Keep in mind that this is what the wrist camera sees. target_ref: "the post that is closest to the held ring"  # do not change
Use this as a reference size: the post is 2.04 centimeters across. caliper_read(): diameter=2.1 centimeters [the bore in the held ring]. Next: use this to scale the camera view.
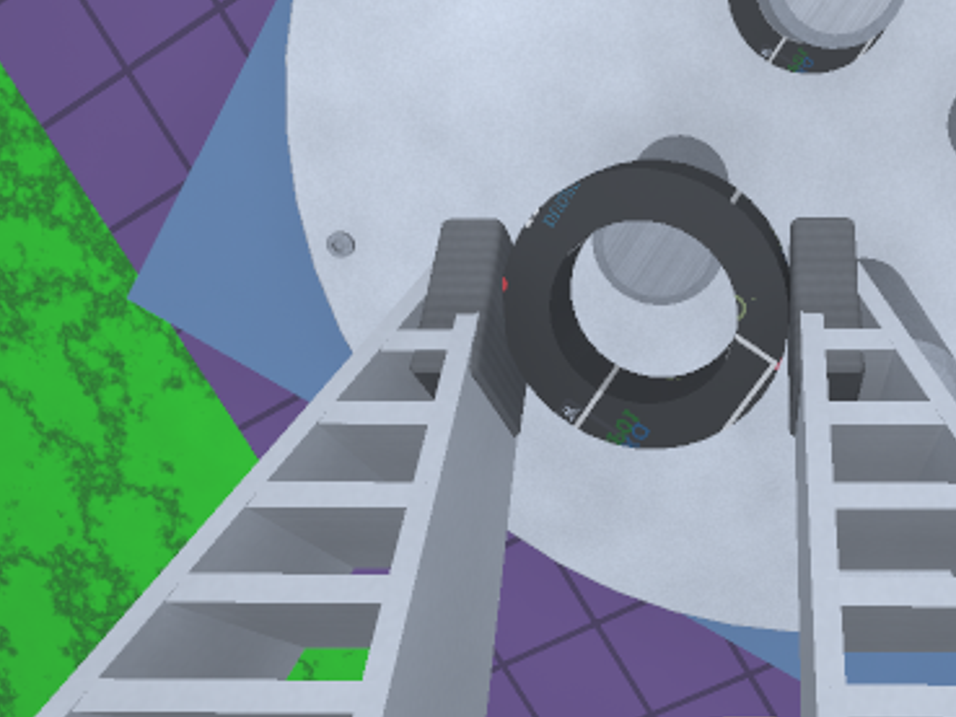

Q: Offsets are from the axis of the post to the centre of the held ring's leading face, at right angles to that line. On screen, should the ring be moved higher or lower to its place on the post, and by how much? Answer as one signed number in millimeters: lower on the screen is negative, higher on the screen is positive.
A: -1 mm

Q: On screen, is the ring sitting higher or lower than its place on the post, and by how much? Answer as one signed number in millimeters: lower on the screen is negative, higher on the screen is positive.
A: +1 mm

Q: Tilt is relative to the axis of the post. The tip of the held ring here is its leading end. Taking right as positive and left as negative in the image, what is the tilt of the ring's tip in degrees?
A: 6°

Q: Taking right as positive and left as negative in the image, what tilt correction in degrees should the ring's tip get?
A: -6°

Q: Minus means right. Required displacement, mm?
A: 2 mm
